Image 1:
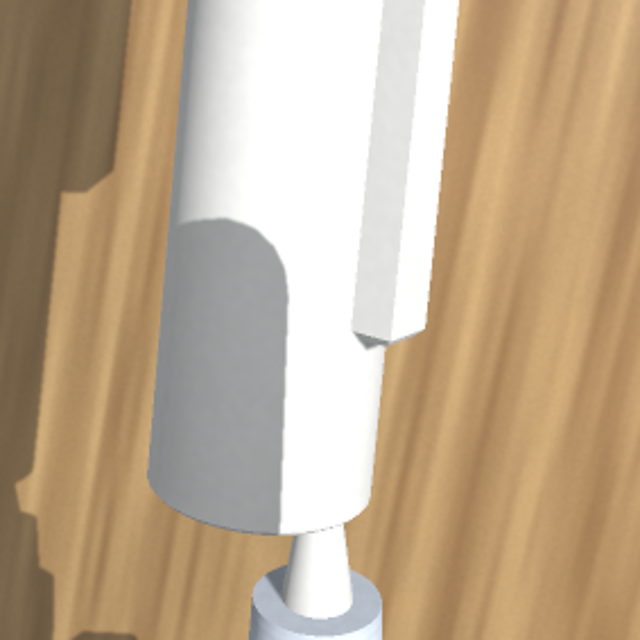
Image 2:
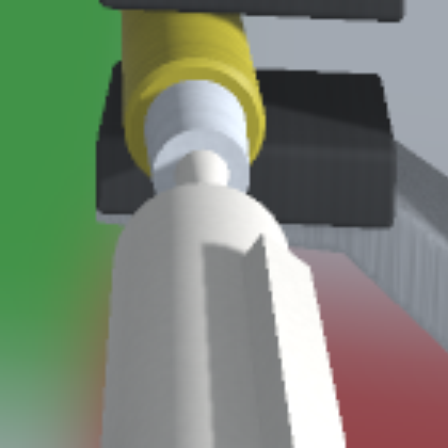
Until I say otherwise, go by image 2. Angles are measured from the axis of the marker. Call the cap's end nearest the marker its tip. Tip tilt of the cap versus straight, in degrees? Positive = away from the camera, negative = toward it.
+4°

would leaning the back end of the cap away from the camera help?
yes

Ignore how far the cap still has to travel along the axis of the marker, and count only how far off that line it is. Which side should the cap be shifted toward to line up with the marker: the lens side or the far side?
the lens side

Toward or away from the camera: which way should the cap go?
Toward the camera

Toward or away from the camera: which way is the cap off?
Away from the camera

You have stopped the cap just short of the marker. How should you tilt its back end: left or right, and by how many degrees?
Right, 2°

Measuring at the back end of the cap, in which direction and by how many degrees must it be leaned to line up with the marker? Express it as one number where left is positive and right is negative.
-2°

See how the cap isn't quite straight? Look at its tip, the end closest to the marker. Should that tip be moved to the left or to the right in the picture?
Left

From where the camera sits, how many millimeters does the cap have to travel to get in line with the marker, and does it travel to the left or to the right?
0.9 mm, to the right
